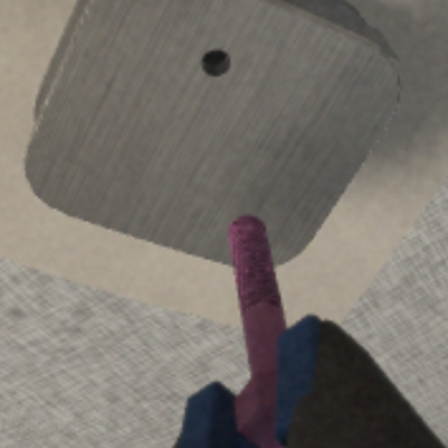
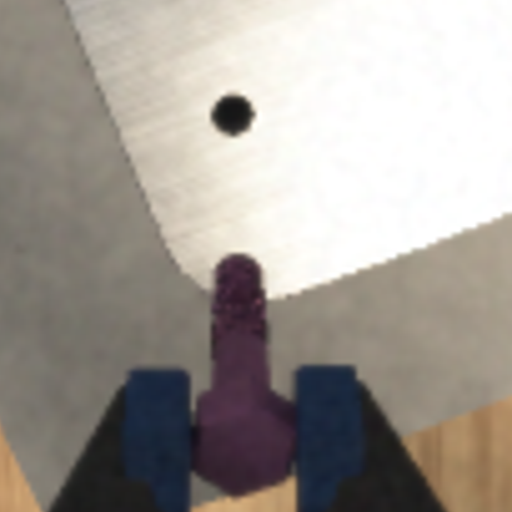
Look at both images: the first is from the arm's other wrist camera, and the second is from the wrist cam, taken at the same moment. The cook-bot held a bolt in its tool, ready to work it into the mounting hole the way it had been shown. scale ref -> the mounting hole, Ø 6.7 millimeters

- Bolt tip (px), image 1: (246, 229)
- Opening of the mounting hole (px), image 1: (215, 63)
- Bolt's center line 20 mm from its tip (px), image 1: (263, 318)
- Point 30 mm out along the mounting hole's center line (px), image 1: (231, 136)
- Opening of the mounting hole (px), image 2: (233, 114)
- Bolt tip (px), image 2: (238, 275)
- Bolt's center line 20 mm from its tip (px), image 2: (240, 356)
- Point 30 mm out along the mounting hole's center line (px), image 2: (235, 179)
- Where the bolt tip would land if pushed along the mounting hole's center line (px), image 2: (233, 125)
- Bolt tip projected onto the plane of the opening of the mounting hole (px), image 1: (210, 58)

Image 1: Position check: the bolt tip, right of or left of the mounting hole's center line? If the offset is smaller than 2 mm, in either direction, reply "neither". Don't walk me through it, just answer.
neither

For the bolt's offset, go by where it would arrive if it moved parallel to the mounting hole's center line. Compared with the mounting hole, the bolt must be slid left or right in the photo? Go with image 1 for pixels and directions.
Right

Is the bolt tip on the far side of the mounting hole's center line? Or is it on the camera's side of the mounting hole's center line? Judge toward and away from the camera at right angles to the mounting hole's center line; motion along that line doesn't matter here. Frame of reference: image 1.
Camera's side
